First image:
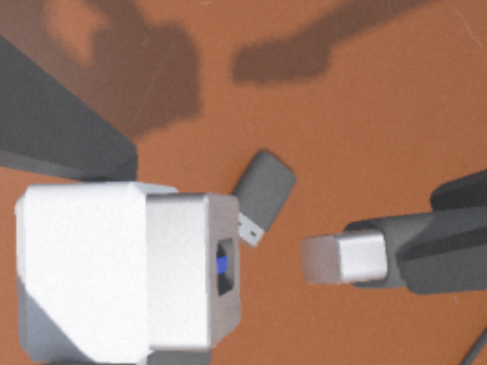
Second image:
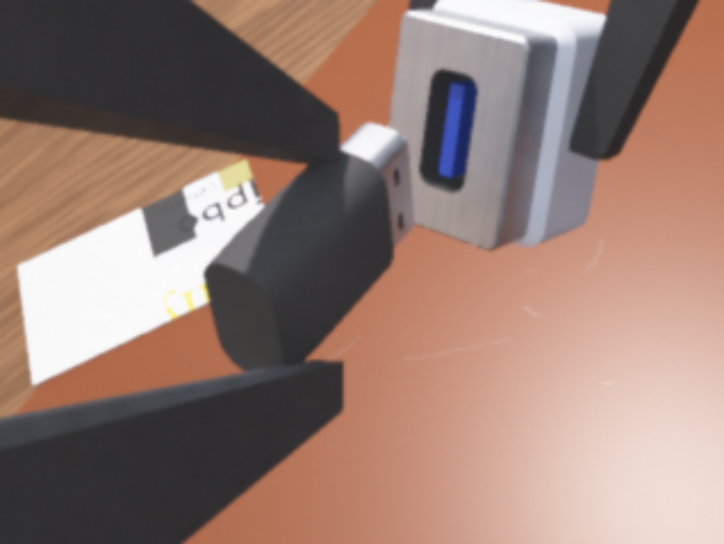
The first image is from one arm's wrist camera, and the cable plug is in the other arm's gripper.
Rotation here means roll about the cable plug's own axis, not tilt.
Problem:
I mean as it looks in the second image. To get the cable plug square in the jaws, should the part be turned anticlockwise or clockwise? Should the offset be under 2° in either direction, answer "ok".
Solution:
Anticlockwise

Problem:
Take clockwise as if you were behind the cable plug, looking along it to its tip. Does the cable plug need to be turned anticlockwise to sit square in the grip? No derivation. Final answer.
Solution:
Yes

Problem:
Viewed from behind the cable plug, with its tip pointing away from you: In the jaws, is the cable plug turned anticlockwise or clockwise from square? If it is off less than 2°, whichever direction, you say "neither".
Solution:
Clockwise
